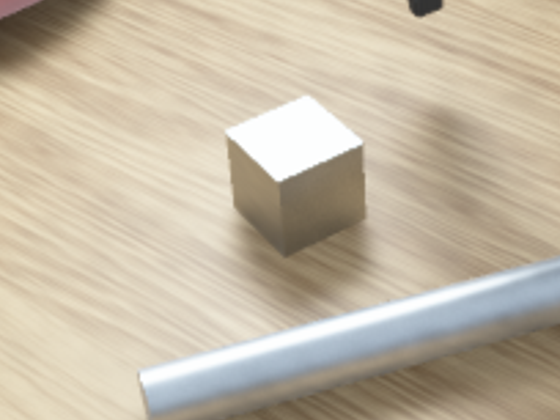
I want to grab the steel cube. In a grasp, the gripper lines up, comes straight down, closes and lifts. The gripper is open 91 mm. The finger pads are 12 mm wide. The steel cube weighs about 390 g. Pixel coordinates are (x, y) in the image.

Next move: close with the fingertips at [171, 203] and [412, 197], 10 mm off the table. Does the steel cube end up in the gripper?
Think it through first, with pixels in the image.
Way in: clear.
The fingers overlap it by 26 mm from their tips.
Width at the pads: 47 mm
Once gripped, the pads press on it about 15° from head-on.
Weight: about 390 g
Center of mass: [296, 175], 6 mm horizontally from the middle of where it's gripped
The pads can hold that.
Answer: Yes
